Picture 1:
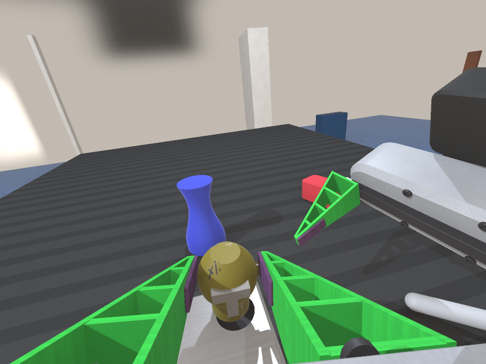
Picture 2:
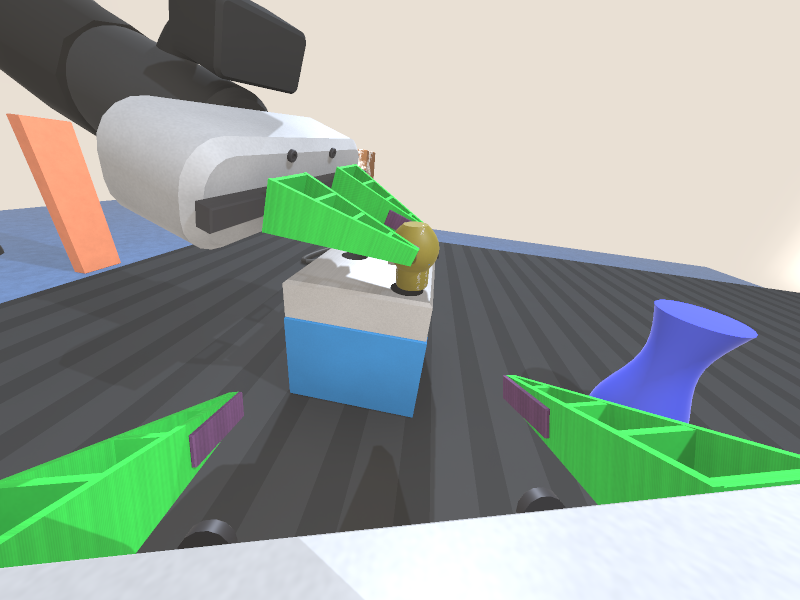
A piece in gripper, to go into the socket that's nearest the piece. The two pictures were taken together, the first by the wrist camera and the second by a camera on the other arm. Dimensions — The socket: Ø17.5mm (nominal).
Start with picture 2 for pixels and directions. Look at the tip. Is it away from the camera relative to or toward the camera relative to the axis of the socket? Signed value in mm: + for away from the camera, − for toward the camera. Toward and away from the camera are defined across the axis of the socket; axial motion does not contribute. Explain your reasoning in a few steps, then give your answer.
Picture 2: tip at [411, 284], socket at [406, 288]
Picture 1: tip at [230, 303], socket at [235, 310]
Let g be the gap along the axis, d the offset away from picture 2's camera, and s the offset to the right in picture 2
s ≈ 2.1 mm
In picture 2 it looks 2.6 mm out along the axis: 0.91 g + 0.41 d = 2.6
In picture 1 it looks -1.5 mm across the axis (right is positive): -1.0 d - 0.08 s = -1.5
Solving: g = 2.3 mm, d = 1.3 mm
Answer: +1.3

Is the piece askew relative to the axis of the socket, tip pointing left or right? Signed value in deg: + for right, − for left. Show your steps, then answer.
Tip at [411, 284]
30 mm back along its center line: [415, 227]
If it were straight, that would be at [420, 226]
The difference has a component of 4.4 px left
At about 2.11 px/mm, that's 4.4 / 2.11 = 2.1 mm
Its rear end leans asin(2.1 / 30) = 4° that way, so its tip points right
Answer: +4

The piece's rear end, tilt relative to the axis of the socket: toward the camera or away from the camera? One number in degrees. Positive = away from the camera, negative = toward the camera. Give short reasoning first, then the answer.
If it were straight, the piece would be seen about 67° from end-on
It's seen about 65° from end-on
Its rear end leans 67 - 65 = 2° toward the camera, so its tip points away from the camera
Answer: -2
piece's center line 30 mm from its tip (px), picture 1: [225, 254]
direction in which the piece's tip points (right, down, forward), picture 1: [0.05, 0.89, 0.45]
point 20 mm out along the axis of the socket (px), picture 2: [411, 251]
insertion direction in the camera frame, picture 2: [-0.11, 0.90, 0.43]
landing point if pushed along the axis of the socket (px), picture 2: [410, 288]
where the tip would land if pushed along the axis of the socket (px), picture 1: [231, 307]

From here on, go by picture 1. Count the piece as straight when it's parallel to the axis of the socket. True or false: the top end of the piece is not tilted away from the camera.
True

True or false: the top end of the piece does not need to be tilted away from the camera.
False

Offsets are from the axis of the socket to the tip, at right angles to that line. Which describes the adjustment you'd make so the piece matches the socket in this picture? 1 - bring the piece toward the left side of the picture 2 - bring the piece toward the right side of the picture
2

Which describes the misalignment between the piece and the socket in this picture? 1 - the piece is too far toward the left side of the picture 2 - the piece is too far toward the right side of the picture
1
